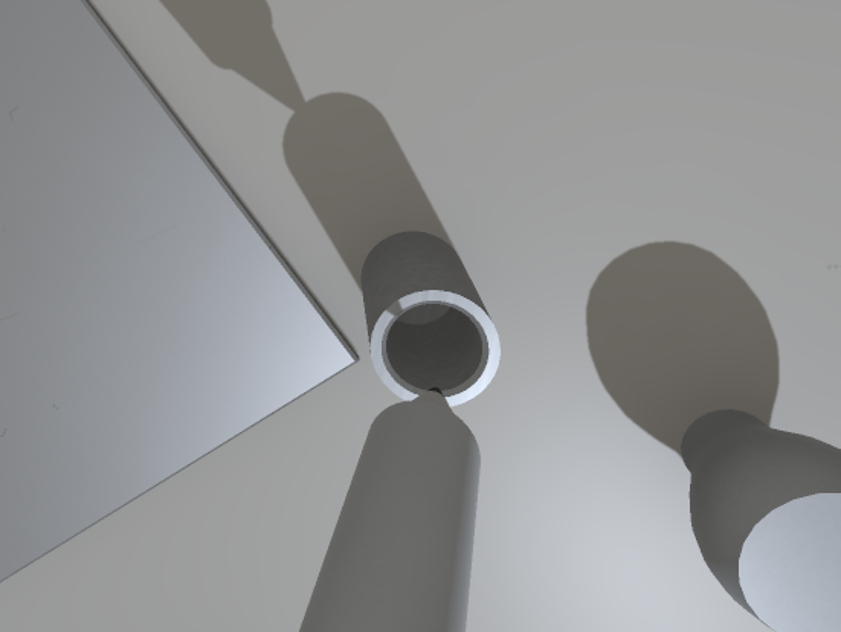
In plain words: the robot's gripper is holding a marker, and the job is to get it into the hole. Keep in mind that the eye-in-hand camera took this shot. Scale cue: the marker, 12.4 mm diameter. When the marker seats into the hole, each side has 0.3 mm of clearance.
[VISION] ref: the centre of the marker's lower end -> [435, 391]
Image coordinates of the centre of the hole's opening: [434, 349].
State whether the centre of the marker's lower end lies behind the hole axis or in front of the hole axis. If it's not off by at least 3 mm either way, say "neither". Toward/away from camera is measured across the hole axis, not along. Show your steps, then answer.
Leading end at [435, 391], hole at [434, 349]
Gap along the axis ≈ 8.8 mm
Pushed straight in, it lands at [427, 363]
Its miss has a component of 11.7 px away from the viewer
Scale that way ≈ 6.85 px/mm
Offset = 11.7 / 6.85 = 1.7 mm
=> neither
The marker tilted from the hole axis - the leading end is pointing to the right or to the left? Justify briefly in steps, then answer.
Leading end at [435, 391]
30 mm back along its center line: [408, 516]
If it were straight, that would be at [474, 529]
The difference has a component of 60.0 px to the left
At about 10.39 px/mm, that's 60.0 / 10.39 = 5.8 mm
Its tail end leans asin(5.8 / 30) = 11° that way, so its leading end points to the right
=> right
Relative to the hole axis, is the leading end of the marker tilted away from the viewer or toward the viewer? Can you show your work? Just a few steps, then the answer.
Leading end at [435, 391]
30 mm back along its center line: [408, 516]
If it were straight, that would be at [474, 529]
The difference has a component of 20.6 px toward the viewer
At about 9.51 px/mm, that's 20.6 / 9.51 = 2.2 mm
Its tail end leans asin(2.2 / 30) = 4° that way, so its leading end points away from the viewer
=> away
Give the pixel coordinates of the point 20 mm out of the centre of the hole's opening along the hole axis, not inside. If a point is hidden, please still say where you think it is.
[455, 418]
